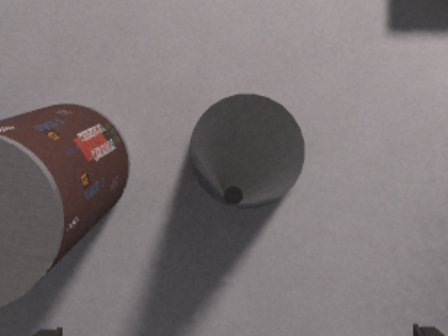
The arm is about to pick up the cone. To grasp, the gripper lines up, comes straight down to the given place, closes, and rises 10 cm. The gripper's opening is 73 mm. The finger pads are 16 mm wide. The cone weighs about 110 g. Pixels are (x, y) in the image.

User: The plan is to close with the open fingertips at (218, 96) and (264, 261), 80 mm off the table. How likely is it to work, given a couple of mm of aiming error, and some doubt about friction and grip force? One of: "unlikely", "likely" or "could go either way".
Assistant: likely
